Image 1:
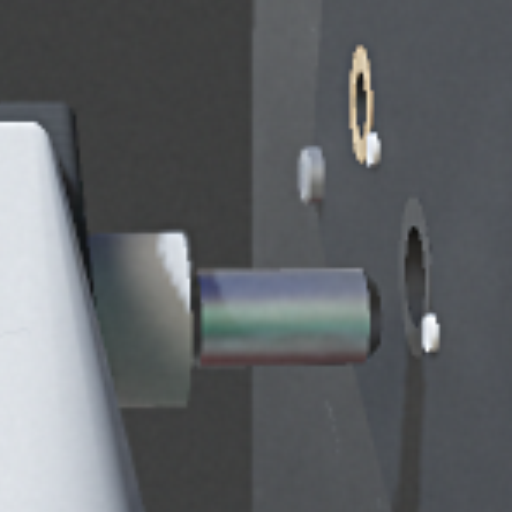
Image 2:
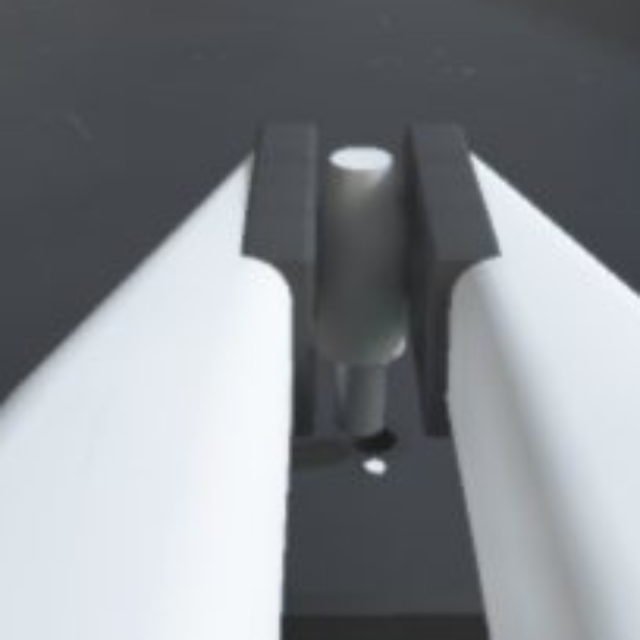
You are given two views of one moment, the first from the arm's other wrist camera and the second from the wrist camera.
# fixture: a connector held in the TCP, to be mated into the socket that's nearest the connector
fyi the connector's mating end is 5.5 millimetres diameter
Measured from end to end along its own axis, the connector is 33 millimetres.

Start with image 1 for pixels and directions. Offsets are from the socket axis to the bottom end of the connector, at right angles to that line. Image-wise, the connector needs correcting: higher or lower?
Higher
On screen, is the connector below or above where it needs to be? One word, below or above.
below
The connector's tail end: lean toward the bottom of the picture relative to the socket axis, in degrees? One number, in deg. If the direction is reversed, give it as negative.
0
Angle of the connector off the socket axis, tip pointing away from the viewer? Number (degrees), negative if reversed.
0
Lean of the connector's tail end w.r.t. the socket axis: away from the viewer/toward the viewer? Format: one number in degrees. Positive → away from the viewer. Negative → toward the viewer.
0
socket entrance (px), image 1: [415, 276]
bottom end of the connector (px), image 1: [375, 315]
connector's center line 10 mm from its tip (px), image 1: [200, 318]
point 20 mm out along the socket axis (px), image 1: [66, 282]
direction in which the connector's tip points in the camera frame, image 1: [1.00, -0.02, -0.01]
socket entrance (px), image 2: [371, 439]
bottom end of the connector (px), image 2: [358, 429]
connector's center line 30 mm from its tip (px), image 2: [361, 182]
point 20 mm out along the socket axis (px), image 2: [373, 282]
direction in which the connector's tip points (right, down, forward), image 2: [0.00, 0.94, 0.33]
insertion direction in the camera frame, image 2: [0.00, 0.94, 0.33]
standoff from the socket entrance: 2.4 mm
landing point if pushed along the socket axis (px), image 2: [358, 447]
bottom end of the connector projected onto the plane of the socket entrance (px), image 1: [418, 315]
